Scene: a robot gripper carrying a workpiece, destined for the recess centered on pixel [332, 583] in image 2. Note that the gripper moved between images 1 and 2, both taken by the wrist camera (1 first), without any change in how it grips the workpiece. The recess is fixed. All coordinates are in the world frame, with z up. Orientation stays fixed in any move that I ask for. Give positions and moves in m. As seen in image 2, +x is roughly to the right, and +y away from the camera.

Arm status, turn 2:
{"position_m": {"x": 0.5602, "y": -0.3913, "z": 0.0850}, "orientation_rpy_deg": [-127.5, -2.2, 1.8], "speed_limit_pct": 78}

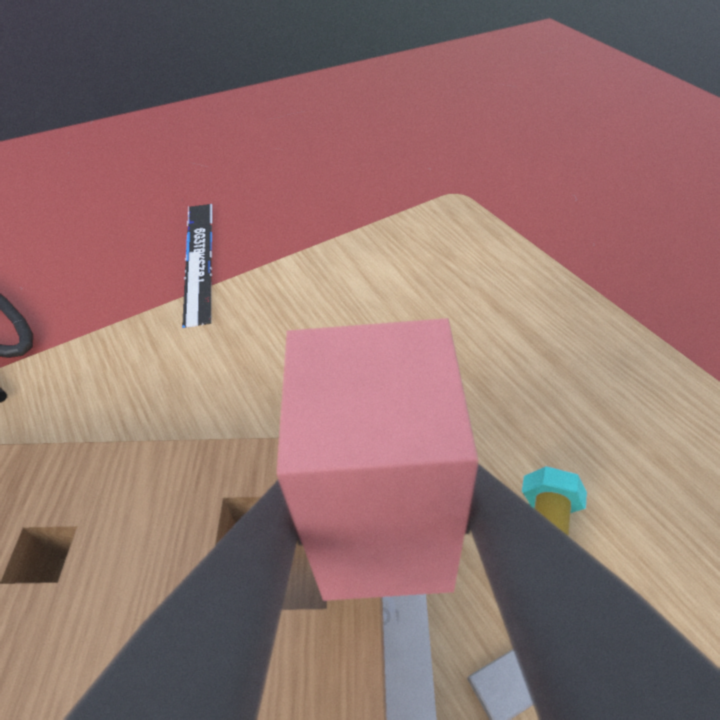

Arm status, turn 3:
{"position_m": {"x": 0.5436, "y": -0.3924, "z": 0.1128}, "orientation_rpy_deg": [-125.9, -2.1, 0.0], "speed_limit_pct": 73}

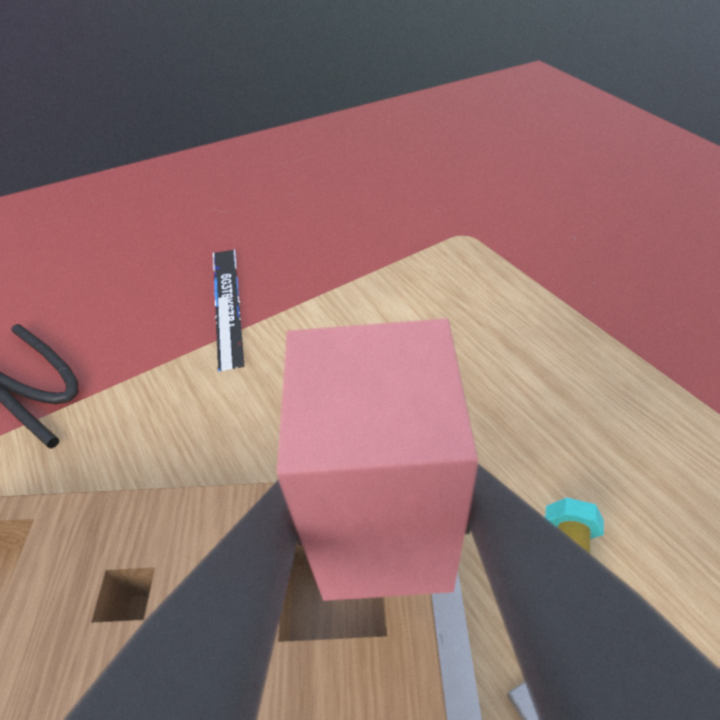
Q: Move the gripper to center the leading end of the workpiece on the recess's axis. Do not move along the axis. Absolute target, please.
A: {"x": 0.5263, "y": -0.3893, "z": 0.1128}

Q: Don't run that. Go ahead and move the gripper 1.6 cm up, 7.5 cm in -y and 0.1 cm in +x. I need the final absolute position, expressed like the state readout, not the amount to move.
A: {"x": 0.5446, "y": -0.4674, "z": 0.1288}
